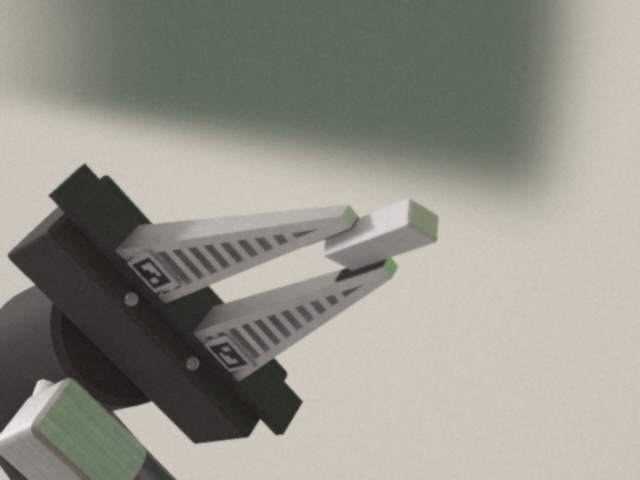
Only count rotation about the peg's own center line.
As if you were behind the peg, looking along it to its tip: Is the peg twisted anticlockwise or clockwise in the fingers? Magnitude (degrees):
26° clockwise

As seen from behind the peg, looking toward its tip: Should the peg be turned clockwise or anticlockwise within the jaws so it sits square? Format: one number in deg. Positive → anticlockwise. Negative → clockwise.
26
